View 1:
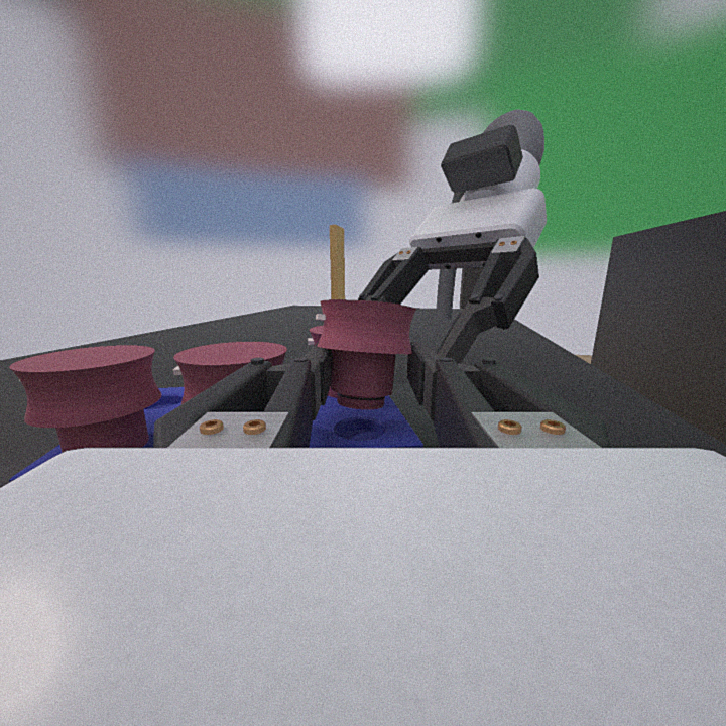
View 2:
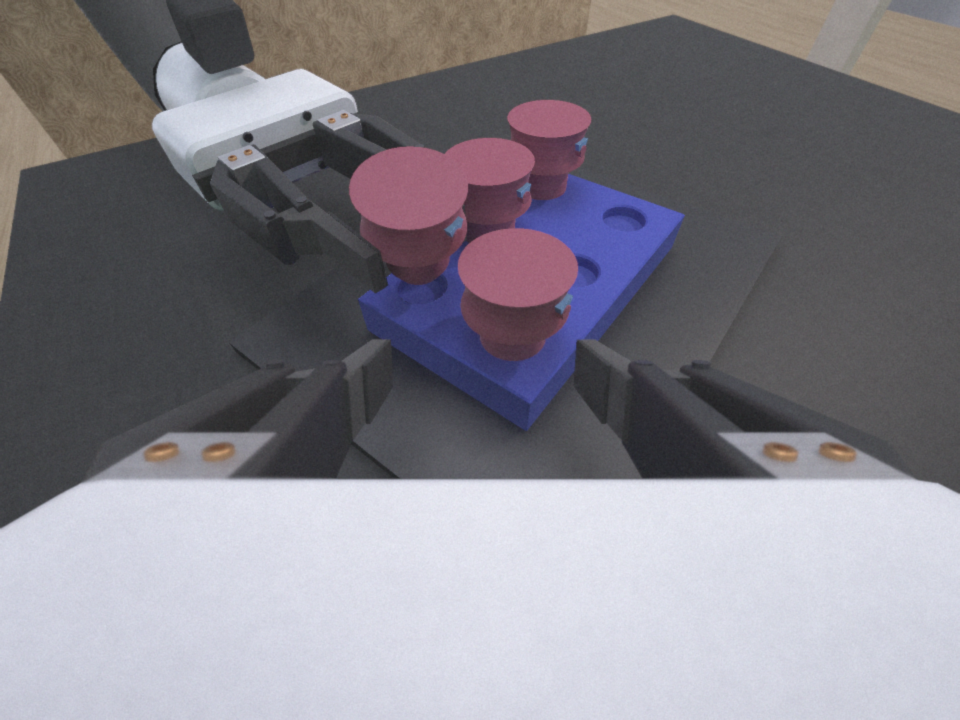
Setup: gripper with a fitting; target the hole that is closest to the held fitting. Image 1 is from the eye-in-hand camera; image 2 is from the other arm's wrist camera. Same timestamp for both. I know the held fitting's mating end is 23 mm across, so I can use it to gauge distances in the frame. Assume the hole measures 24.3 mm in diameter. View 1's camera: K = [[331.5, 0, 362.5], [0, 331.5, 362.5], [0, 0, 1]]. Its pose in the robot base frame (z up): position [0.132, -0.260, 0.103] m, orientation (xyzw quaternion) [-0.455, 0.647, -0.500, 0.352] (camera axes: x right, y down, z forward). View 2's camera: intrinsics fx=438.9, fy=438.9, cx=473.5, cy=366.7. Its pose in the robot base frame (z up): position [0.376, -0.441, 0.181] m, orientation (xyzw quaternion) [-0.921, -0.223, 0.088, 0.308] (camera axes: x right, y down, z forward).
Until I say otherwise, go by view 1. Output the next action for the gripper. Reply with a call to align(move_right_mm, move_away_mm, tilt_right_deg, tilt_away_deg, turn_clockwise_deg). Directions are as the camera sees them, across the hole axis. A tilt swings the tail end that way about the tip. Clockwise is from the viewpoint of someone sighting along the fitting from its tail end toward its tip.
align(0.0, -0.2, -4, -10, 0)
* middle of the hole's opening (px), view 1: (360, 427)
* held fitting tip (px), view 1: (360, 404)
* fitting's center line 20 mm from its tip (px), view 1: (363, 363)
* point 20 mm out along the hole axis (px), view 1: (360, 389)
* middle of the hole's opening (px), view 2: (421, 285)
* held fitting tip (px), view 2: (418, 266)
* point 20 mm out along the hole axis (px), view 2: (416, 253)
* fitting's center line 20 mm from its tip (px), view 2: (415, 236)
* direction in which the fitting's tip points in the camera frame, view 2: [-0.03, 0.46, 0.89]
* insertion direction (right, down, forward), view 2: [0.02, 0.61, 0.80]
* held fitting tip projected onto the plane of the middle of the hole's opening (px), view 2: (421, 285)
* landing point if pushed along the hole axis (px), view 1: (360, 427)
